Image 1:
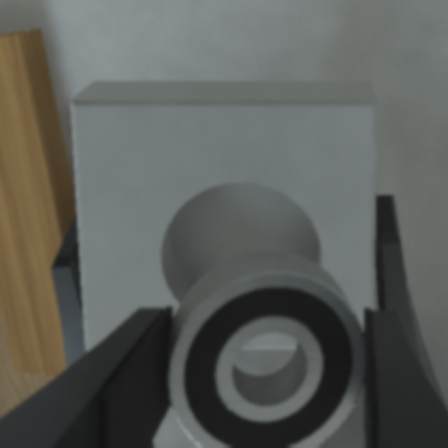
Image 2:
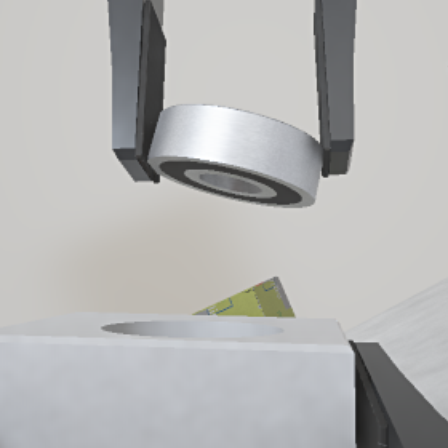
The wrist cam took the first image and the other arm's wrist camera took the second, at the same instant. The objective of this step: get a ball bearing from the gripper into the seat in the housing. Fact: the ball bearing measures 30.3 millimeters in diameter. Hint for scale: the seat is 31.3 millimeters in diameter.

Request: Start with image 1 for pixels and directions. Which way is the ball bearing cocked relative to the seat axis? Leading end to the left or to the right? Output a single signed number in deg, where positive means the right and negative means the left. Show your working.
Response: Leading end at [262, 341]
10 mm back along its center line: [270, 372]
If it were straight, that would be at [258, 380]
The difference has a component of 11.4 px to the right
At about 6.66 px/mm, that's 11.4 / 6.66 = 1.7 mm
Its tail end leans asin(1.7 / 10) = 10° that way, so its leading end points to the left
Answer: -10

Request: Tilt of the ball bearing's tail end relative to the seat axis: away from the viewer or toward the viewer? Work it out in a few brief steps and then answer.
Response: Leading end at [262, 341]
10 mm back along its center line: [270, 372]
If it were straight, that would be at [258, 380]
The difference has a component of 8.4 px toward the viewer
At about 6.03 px/mm, that's 8.4 / 6.03 = 1.4 mm
Its tail end leans asin(1.4 / 10) = 8° that way, so its leading end points away from the viewer
Answer: Toward
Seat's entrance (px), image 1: [241, 258]
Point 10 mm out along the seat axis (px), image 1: [236, 284]
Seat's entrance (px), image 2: [193, 328]
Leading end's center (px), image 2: [230, 183]
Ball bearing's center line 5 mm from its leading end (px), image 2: [236, 157]
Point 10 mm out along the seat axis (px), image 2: [195, 268]
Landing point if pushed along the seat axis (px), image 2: [226, 330]
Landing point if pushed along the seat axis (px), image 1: [272, 268]

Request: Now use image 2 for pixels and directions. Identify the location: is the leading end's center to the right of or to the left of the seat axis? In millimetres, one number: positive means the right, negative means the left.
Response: +5.6

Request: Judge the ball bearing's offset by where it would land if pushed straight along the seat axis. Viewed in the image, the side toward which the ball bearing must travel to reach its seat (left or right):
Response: Left
